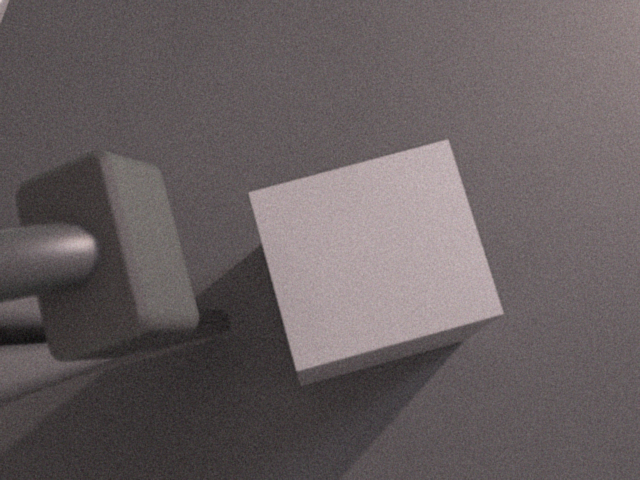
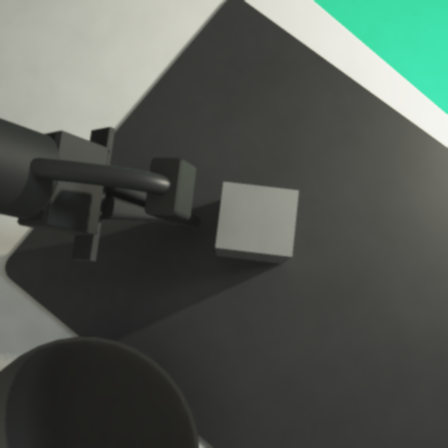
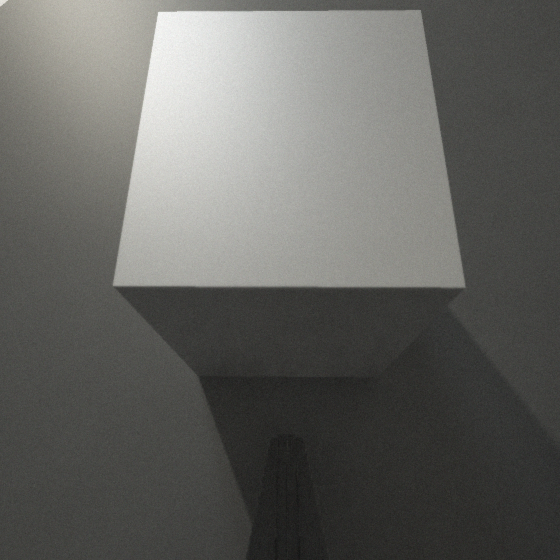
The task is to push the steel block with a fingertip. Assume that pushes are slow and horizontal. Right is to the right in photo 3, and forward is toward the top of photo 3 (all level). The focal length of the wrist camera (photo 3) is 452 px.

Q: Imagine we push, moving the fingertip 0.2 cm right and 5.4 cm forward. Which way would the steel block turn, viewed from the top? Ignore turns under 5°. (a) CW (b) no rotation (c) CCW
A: b
